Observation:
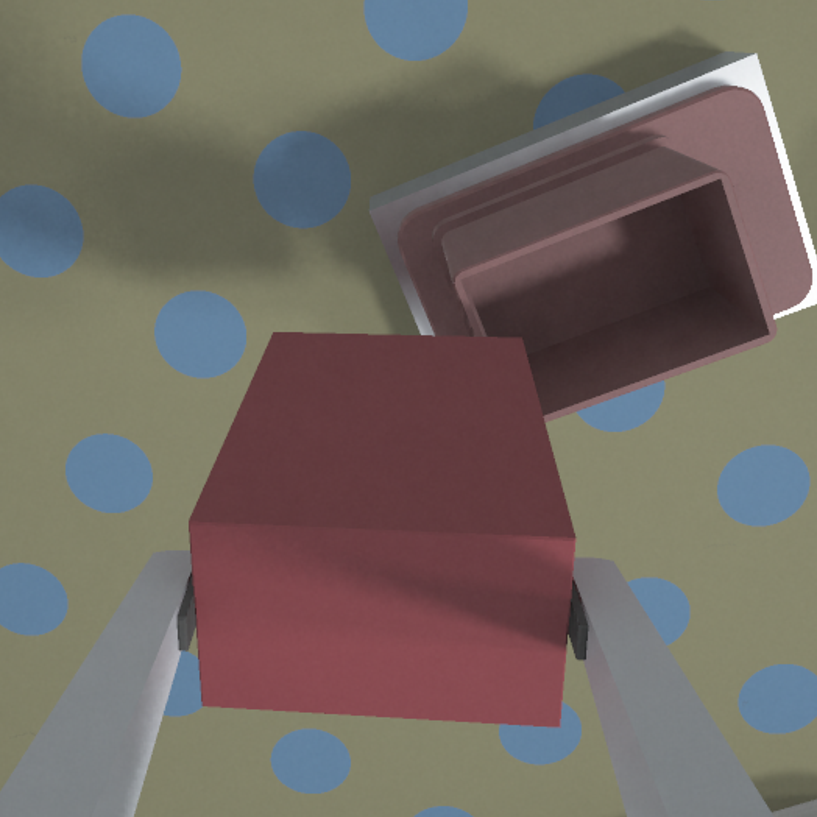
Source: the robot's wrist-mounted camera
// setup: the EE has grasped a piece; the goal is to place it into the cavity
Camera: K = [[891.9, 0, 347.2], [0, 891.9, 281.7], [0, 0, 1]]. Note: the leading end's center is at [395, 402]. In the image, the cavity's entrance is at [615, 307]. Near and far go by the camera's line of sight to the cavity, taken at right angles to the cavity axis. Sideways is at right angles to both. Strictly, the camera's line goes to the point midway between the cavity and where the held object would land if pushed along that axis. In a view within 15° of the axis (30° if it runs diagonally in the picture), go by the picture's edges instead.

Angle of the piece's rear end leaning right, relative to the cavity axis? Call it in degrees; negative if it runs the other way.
-3.3
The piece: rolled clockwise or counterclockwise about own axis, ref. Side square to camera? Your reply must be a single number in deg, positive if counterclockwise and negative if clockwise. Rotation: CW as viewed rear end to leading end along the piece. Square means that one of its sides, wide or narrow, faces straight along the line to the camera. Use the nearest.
+3.5
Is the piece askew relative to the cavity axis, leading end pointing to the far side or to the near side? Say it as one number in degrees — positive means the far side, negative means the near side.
-1.1
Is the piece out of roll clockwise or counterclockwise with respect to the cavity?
clockwise
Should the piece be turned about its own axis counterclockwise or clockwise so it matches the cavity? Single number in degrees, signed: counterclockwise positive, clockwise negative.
+22.6
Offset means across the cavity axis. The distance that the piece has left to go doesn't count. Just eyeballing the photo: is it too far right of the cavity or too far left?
It's too far left.
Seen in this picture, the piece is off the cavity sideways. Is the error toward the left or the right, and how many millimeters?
Toward the left, 44.6 mm
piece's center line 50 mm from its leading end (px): [383, 564]
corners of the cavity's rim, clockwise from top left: [460, 279], [720, 178], [770, 334], [518, 424]
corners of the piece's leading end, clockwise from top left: [273, 331], [522, 337], [514, 471], [278, 462]
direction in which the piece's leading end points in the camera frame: [0.08, -0.31, 0.95]
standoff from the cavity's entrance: 6.6 mm
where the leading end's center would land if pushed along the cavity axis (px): [395, 388]
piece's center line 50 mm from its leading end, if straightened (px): [400, 552]
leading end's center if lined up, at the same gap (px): [624, 318]
